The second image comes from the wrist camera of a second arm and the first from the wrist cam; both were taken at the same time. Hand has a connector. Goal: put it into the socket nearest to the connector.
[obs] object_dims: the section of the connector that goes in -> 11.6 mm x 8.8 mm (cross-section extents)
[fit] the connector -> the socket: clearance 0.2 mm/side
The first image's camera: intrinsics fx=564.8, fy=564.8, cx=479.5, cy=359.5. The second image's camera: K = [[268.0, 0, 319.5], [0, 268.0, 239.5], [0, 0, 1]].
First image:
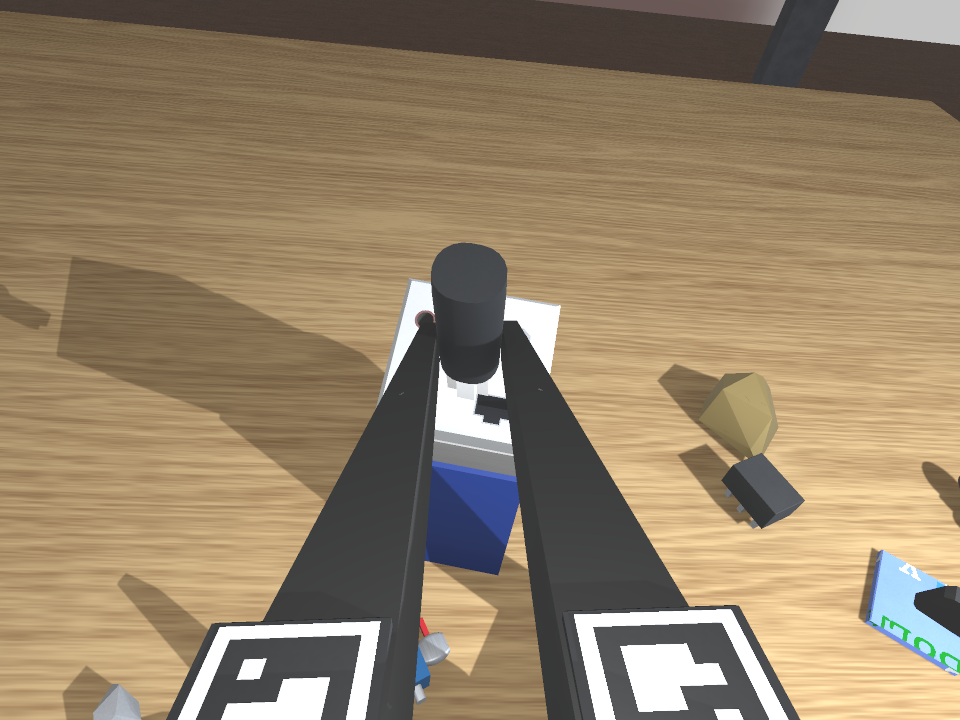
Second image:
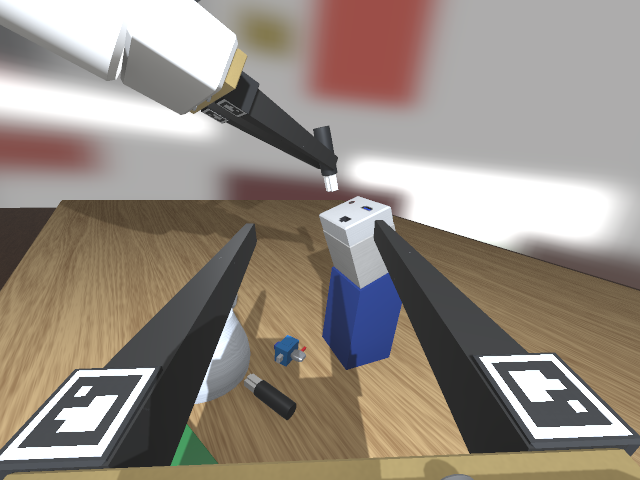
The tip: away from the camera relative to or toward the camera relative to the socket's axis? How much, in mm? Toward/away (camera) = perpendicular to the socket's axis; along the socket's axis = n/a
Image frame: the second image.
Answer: away, 6.5 mm

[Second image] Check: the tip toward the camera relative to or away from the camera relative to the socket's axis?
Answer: away

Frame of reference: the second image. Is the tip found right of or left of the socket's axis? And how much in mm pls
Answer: left, 4.7 mm

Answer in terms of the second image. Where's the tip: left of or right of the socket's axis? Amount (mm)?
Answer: left, 4.7 mm

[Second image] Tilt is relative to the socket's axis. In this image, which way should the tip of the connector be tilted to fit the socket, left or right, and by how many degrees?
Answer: Right, 4 degrees

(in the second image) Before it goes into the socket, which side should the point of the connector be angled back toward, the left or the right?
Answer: It should be angled back toward the right.

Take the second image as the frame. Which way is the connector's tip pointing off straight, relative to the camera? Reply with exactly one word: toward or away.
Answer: toward

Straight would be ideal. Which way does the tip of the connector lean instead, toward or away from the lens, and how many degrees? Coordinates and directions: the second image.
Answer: Toward the lens, 4°
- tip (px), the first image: [470, 381]
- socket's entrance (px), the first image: [493, 406]
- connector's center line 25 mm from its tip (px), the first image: [469, 342]
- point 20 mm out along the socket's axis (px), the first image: [496, 390]
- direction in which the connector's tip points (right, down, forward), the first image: [-0.01, 0.42, 0.91]
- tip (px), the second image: [332, 189]
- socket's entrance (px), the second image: [345, 218]
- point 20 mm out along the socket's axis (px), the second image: [340, 200]
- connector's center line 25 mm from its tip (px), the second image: [327, 163]
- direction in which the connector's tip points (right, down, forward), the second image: [0.20, 0.89, 0.41]
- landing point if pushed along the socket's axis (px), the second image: [340, 217]
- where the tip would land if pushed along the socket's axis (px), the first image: [470, 406]

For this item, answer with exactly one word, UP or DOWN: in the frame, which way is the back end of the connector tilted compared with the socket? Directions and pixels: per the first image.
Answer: UP

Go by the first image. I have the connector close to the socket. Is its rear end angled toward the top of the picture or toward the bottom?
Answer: Top
